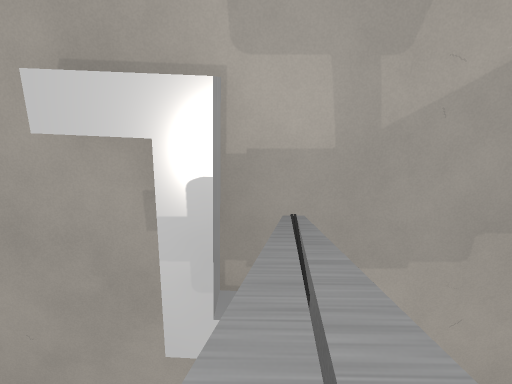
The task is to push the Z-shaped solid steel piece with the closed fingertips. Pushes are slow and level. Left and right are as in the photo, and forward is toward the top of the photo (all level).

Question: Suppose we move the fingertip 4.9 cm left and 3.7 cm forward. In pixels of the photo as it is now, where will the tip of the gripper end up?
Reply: [143, 130]

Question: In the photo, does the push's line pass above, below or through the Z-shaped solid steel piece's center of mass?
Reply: Above it

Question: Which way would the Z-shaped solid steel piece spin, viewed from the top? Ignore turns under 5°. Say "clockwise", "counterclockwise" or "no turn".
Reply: counterclockwise
